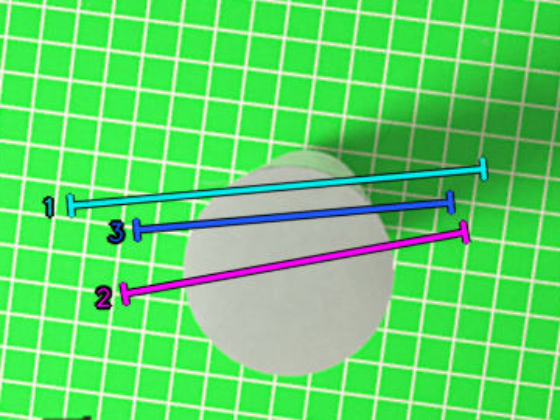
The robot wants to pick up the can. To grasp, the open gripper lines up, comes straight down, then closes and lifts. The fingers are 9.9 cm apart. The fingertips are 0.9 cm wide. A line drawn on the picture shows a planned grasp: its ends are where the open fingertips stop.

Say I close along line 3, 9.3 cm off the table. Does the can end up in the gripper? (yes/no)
yes
